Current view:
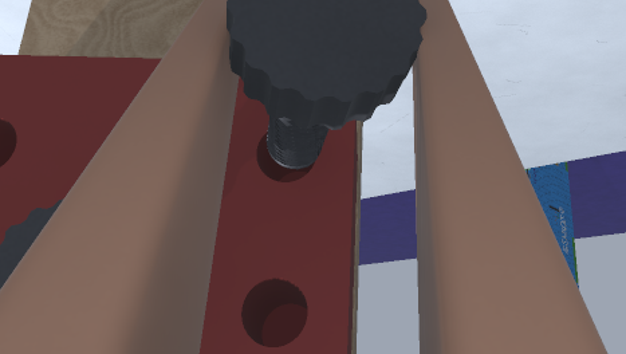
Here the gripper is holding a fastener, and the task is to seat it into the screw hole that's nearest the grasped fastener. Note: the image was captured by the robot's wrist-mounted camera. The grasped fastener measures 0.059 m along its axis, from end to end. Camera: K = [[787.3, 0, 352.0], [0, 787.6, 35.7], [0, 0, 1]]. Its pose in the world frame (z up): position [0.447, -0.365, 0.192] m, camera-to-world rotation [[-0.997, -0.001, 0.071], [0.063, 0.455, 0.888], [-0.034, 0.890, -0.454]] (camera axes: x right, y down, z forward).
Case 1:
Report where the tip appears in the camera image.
[294, 142]
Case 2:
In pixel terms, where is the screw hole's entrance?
[286, 152]
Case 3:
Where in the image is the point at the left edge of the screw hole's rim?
[257, 160]
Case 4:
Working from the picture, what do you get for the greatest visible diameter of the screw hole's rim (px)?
61
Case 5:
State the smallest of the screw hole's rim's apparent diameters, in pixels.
57
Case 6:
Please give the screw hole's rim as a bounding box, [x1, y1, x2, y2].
[256, 124, 316, 182]
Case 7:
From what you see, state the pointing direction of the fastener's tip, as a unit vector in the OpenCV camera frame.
[-0.15, 0.44, 0.88]
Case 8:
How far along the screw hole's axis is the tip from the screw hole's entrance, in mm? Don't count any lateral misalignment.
3 mm
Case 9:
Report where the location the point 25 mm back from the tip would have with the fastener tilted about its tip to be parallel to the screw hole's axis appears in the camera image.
[283, 96]
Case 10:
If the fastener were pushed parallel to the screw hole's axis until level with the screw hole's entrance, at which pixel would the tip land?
[295, 146]
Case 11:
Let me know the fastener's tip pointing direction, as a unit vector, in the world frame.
[0.21, 0.98, 0.00]
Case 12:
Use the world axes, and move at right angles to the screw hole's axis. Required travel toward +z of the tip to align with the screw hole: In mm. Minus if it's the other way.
+1
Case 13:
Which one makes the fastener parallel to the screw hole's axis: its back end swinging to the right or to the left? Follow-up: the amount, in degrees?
8.9° left
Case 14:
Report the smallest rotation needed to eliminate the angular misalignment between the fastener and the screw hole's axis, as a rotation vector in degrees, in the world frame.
[0, 0, 9]
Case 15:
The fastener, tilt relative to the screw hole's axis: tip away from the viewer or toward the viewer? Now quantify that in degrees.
3.0° away
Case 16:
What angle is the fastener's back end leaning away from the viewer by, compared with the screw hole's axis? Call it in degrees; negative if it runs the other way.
-3.0
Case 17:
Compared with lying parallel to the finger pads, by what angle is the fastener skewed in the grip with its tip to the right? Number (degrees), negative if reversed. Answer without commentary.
-9.4
